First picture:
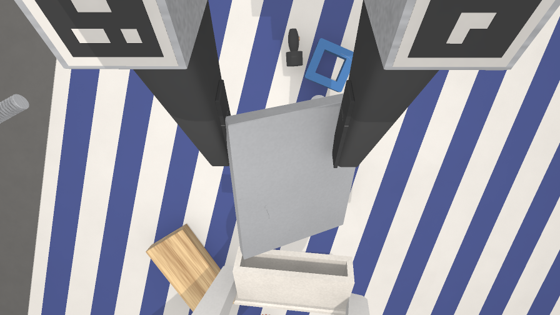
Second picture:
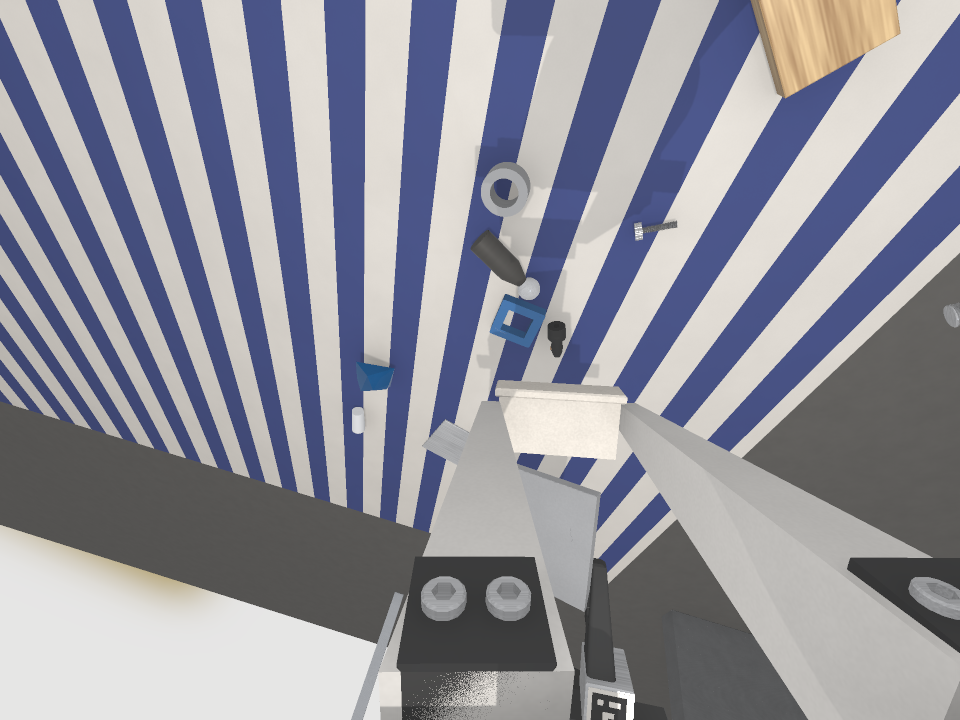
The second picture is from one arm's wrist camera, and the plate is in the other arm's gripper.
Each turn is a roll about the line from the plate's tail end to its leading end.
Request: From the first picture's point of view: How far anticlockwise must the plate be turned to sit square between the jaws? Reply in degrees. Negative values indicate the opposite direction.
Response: -24
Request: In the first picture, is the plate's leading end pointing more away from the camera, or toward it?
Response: Away
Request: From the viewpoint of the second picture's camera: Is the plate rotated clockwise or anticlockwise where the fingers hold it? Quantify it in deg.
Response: Clockwise, 24°
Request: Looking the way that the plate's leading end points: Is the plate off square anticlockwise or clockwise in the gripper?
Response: Anticlockwise
